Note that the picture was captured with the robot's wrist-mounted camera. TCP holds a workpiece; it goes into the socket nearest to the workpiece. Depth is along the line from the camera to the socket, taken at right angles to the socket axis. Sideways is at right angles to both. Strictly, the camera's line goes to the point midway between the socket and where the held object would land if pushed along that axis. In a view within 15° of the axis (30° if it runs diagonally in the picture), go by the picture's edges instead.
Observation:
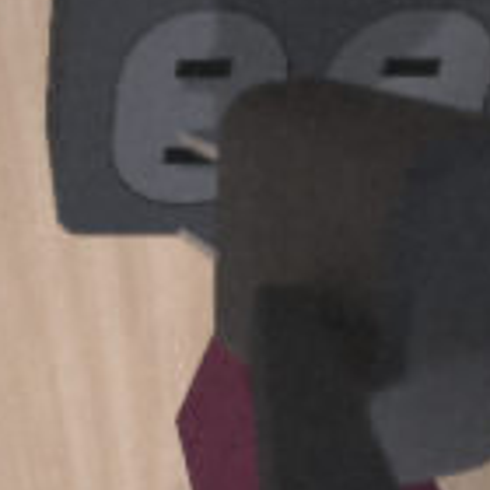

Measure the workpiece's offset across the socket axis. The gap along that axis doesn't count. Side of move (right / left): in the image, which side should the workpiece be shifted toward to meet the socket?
Right
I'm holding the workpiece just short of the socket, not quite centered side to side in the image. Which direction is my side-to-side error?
Leftward.
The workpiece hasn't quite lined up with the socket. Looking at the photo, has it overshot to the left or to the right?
It has overshot to the left.
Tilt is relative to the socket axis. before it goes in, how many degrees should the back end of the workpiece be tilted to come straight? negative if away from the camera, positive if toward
-8°
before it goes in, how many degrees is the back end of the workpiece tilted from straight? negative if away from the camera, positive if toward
+8°
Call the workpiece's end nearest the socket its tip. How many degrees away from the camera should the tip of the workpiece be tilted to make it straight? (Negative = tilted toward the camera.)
-8°
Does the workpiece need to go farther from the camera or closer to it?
Closer to the camera, by 4.2 mm.
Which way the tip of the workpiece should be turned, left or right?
It should be turned to the right.
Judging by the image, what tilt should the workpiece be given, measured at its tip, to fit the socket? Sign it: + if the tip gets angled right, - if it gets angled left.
18°
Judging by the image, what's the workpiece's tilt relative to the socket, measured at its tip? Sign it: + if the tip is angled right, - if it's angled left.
-18°
